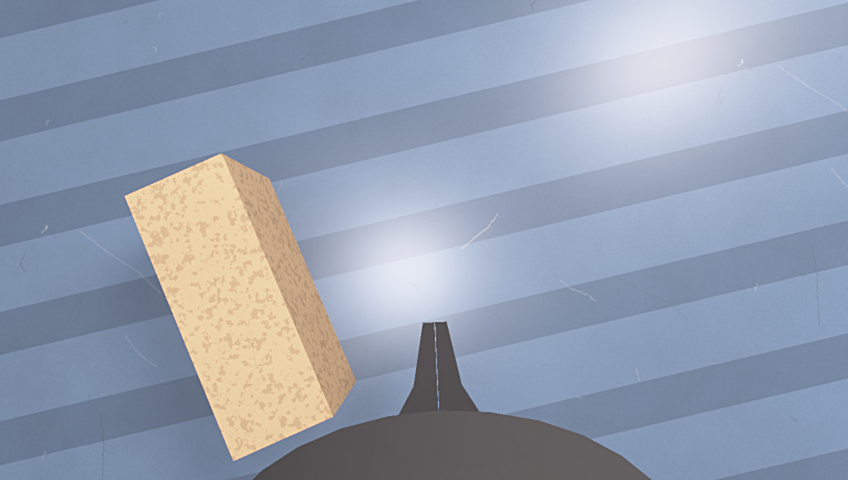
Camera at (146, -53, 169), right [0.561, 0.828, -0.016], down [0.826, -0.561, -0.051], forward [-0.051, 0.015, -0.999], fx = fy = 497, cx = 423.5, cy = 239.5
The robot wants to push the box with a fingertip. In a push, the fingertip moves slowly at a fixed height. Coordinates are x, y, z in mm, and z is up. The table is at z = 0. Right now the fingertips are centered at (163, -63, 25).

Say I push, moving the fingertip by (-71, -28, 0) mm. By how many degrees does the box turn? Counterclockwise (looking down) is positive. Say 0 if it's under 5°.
19
